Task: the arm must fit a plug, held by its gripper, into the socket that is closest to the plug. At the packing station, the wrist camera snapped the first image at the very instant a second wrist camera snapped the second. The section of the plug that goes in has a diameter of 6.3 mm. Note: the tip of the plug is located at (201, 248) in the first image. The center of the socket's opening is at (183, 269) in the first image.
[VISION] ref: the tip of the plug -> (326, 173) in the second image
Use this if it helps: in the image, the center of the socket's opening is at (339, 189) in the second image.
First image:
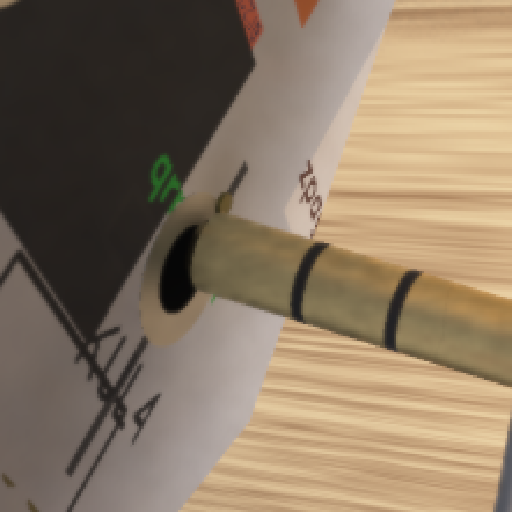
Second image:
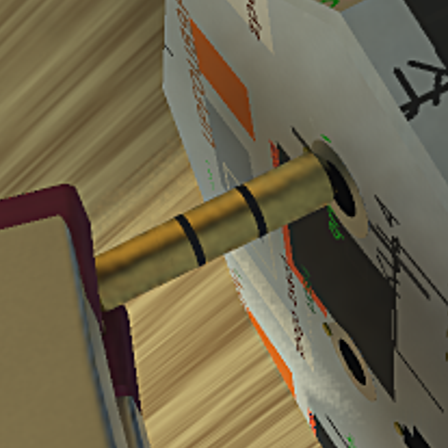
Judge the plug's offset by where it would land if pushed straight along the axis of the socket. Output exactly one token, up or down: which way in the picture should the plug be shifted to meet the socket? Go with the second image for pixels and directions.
down
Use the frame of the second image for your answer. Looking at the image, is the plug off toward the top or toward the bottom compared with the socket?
It's off toward the top of the image.
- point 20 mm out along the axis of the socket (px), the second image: (176, 270)
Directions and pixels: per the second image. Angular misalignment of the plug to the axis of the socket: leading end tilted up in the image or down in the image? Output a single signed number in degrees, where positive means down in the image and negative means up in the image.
1
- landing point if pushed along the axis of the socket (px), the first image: (199, 247)
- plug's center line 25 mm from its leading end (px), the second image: (125, 272)
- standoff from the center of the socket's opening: 0 mm
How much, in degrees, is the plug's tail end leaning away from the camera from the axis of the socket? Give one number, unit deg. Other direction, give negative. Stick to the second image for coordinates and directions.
0
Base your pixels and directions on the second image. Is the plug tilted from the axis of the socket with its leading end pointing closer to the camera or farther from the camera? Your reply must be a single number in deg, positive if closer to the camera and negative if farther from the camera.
0
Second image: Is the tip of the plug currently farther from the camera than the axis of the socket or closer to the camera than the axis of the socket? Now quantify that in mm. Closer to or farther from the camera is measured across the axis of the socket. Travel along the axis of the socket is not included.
farther, 1 mm
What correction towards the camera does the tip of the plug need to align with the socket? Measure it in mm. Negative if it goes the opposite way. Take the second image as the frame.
1
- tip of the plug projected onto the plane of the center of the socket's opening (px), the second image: (328, 173)
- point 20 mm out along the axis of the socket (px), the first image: (428, 346)
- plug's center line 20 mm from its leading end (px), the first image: (444, 322)
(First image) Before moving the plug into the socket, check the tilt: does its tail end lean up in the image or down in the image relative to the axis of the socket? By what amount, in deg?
0°
